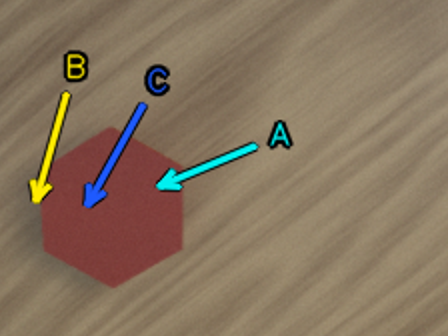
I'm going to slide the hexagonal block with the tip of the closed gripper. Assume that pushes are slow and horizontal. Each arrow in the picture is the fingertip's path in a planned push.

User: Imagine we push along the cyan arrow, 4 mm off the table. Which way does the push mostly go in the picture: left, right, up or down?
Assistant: left

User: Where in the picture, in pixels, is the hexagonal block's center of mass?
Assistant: [112, 207]

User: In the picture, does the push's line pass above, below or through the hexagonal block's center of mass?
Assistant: Through it

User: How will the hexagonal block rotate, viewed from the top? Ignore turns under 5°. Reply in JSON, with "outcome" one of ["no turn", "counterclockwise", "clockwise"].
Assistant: {"outcome": "no turn"}
